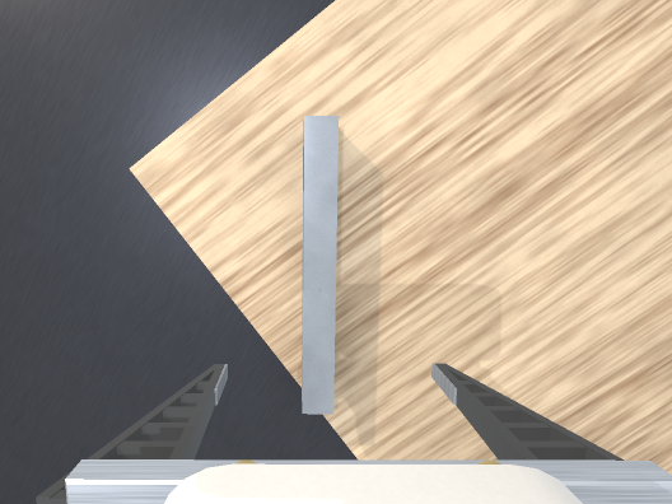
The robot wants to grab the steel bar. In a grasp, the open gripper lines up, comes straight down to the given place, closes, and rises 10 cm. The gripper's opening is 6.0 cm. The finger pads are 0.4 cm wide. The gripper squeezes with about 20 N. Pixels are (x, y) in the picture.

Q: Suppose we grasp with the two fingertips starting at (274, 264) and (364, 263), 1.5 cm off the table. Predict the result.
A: It's held firmly, and lifts cleanly.
